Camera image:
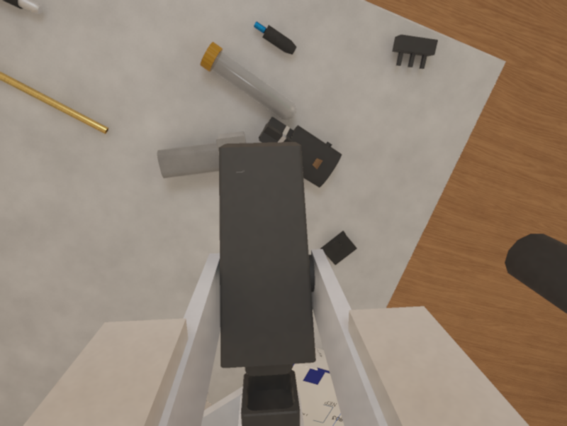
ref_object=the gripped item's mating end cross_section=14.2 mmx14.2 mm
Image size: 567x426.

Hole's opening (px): [269, 390]
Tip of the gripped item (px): [268, 359]
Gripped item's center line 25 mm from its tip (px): [265, 285]
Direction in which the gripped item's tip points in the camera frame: [0.02, 0.96, 0.26]
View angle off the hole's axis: 47°
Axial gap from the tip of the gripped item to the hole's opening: 9.9 mm
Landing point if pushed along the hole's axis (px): [269, 385]

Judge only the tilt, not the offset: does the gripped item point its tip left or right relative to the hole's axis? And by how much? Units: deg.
0°

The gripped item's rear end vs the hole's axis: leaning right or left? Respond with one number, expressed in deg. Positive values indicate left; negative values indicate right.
0

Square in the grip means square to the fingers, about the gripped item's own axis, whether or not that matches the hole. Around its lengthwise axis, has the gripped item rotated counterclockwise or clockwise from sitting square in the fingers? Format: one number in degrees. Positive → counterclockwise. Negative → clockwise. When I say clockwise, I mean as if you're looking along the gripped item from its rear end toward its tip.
0

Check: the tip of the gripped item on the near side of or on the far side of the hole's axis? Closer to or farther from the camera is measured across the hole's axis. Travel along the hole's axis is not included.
Far side
